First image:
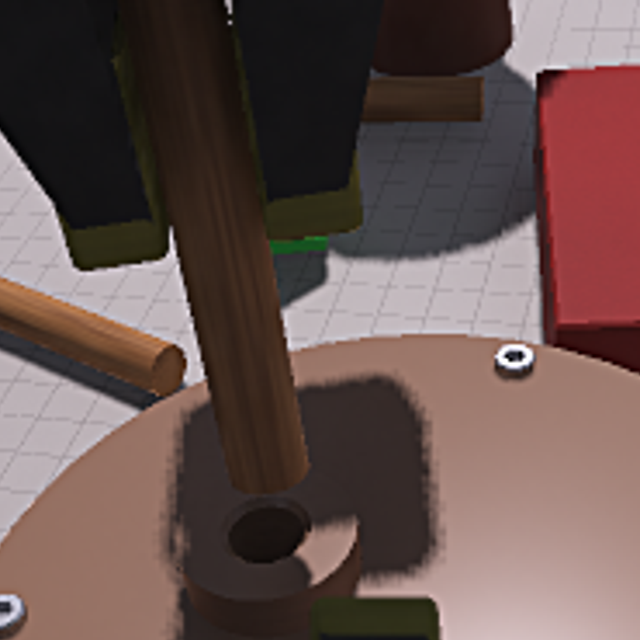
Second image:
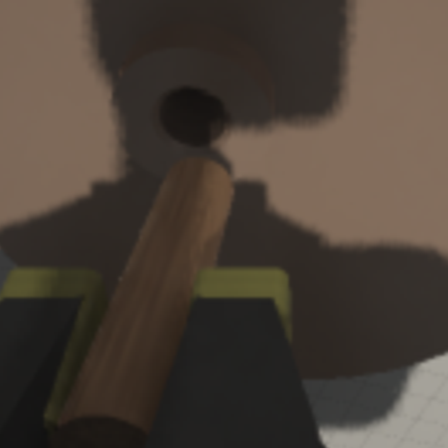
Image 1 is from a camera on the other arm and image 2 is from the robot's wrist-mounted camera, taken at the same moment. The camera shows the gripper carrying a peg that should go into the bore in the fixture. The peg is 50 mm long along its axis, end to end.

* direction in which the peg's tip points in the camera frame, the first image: [0.14, 0.76, 0.63]

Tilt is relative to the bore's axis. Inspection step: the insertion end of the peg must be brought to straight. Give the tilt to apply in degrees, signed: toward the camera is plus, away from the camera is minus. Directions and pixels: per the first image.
-11°
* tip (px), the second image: (199, 188)
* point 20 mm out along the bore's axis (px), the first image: (238, 406)
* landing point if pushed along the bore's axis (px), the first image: (283, 542)
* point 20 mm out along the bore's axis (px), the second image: (172, 209)
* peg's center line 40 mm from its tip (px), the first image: (194, 107)
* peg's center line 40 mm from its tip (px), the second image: (133, 378)
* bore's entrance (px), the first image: (265, 529)
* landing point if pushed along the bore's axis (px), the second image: (209, 138)
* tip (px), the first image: (269, 471)

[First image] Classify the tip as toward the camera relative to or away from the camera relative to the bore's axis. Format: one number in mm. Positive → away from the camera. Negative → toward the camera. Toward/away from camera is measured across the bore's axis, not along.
-3

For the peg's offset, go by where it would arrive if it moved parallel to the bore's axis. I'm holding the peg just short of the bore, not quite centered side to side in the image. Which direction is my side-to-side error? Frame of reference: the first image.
Rightward.

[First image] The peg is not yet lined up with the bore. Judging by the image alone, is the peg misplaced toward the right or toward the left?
Toward the right
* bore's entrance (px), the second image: (192, 122)
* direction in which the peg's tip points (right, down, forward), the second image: [0.02, -0.54, 0.84]
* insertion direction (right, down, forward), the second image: [0.00, -0.69, 0.72]

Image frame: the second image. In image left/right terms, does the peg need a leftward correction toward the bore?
Yes

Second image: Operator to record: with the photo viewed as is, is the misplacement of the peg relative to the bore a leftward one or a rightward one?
Rightward
